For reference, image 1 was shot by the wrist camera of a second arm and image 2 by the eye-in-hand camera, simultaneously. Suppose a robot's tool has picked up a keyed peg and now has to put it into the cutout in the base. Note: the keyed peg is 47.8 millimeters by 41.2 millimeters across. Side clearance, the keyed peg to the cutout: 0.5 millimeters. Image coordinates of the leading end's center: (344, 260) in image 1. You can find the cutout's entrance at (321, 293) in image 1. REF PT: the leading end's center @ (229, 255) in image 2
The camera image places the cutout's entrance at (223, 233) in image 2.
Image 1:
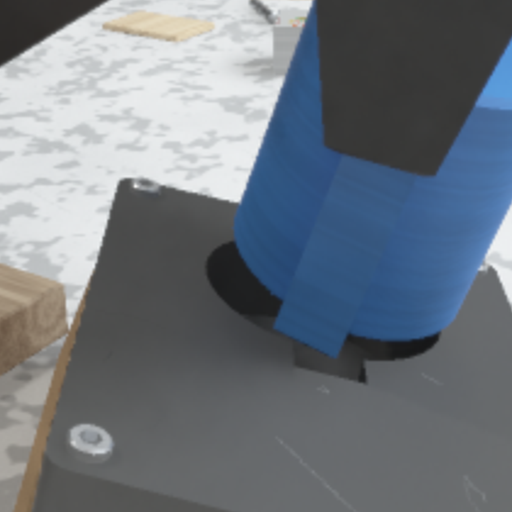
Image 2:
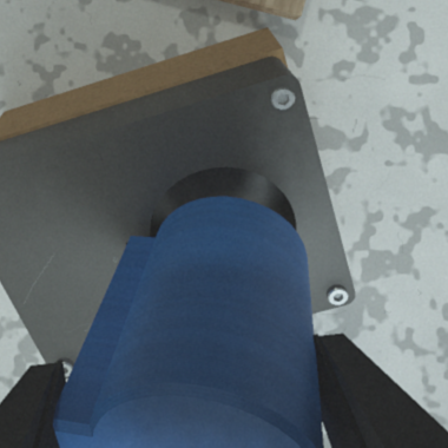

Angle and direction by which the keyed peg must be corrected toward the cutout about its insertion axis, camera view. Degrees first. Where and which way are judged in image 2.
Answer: 15° counterclockwise

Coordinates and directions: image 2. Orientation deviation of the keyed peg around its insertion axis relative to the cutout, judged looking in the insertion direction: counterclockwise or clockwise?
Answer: clockwise

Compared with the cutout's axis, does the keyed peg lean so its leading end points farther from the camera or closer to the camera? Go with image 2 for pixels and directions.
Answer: Closer

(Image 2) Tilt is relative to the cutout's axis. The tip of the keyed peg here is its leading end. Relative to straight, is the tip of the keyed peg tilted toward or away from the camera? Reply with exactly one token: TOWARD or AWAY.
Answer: TOWARD

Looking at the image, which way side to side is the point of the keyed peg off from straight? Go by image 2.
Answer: Right

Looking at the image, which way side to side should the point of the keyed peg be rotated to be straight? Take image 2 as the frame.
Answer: Left

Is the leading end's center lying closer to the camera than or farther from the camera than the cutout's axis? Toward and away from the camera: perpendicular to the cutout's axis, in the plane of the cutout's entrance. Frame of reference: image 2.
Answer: Farther

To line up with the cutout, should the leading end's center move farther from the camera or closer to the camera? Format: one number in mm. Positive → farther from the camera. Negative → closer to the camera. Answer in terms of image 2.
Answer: -2.2
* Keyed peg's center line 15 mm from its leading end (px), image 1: (373, 193)
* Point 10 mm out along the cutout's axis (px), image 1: (336, 243)
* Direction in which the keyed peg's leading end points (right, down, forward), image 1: [-0.22, 0.84, 0.49]
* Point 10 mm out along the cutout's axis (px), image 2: (225, 256)
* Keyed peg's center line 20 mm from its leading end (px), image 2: (221, 321)
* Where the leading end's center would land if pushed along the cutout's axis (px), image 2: (227, 239)
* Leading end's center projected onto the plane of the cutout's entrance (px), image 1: (334, 295)
